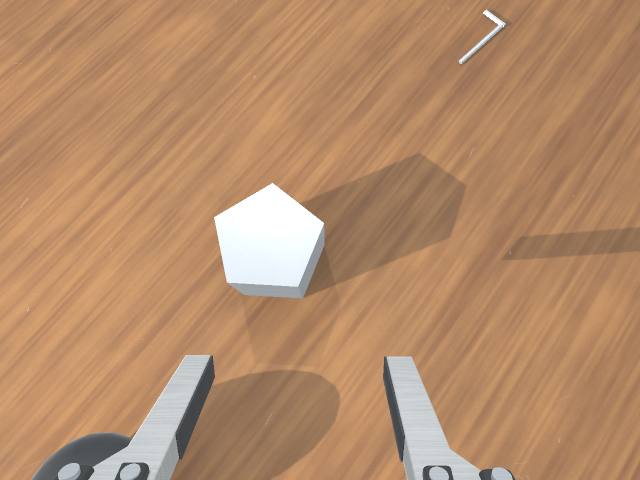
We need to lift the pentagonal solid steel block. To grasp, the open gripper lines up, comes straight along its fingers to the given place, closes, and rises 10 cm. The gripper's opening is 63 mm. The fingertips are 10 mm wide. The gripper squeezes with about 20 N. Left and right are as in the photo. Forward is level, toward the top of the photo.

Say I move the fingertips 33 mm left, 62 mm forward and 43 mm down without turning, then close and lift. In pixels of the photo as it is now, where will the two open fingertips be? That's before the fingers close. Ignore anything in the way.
(181, 238) and (302, 238)

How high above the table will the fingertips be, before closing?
32 mm

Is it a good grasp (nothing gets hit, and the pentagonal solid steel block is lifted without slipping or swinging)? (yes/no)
no
